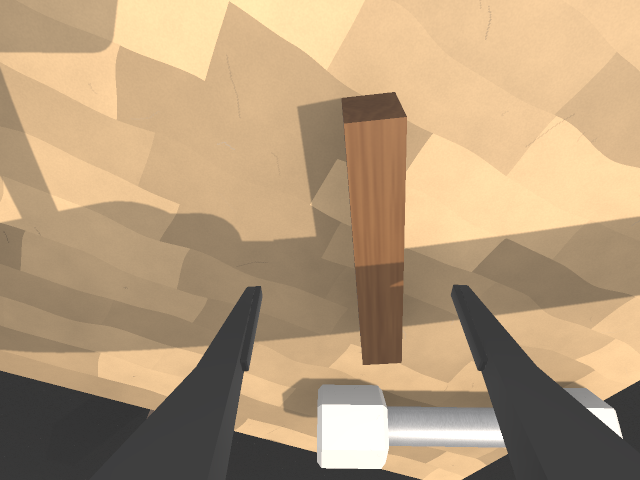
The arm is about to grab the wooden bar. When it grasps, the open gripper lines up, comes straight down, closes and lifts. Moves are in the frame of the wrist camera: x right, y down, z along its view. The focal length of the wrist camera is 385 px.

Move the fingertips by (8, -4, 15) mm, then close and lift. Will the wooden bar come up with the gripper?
No

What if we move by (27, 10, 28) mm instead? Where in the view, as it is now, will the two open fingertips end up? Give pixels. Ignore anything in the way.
(328, 304) and (488, 303)

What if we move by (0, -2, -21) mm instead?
(252, 291) and (472, 290)

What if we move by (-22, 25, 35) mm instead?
(227, 332) and (380, 331)
